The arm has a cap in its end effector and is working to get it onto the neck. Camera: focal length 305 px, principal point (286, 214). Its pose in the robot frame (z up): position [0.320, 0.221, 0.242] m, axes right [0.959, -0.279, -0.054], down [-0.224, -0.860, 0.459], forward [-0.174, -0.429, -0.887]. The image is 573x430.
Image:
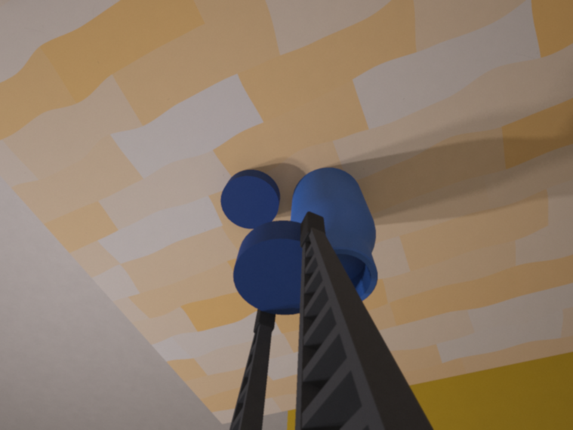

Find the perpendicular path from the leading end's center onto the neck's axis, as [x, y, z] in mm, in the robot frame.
[24.6, -23.3, 0.0]
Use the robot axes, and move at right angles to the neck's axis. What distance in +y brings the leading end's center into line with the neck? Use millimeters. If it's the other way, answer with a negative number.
-23.3
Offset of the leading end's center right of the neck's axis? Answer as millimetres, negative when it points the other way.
-29.1
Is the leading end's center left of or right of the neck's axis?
Left
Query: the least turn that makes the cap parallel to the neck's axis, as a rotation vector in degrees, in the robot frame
[-3, 0, 0]
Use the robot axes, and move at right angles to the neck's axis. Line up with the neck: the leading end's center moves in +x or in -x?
+x
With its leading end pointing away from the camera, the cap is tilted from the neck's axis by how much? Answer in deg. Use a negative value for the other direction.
-3
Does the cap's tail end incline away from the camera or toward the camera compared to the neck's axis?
Away
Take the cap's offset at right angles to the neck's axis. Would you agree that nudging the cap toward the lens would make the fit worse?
Yes
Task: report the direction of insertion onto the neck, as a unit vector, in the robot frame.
[0.00, 0.00, -1.00]
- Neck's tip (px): (338, 280)
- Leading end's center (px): (284, 259)
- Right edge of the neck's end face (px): (376, 279)
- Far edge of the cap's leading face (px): (287, 292)
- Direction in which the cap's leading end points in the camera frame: [0.04, -0.50, 0.86]
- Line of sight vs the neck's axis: 40°
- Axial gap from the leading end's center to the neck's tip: 3.4 mm
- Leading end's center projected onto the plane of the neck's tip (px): (284, 255)
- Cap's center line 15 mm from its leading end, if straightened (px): (282, 277)
